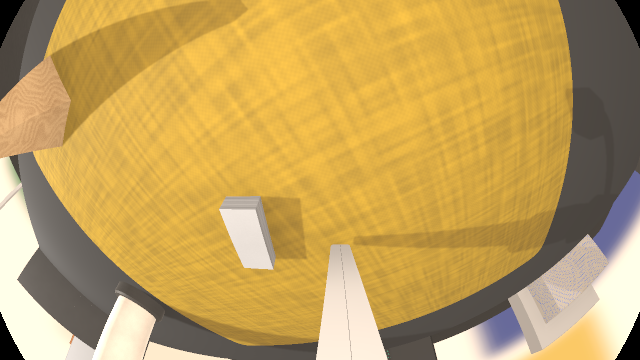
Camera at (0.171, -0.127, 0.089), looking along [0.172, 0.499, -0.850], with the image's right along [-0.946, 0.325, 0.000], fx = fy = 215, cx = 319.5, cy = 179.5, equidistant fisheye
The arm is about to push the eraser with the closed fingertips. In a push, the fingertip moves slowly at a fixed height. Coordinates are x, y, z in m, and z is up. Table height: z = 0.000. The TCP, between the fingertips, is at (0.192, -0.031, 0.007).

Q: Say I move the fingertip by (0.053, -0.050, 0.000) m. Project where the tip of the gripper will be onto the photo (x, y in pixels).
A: (217, 205)

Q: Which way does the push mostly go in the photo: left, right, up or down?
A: left

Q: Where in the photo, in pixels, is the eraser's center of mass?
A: (250, 236)

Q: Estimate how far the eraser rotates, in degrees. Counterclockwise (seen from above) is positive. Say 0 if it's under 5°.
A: 44
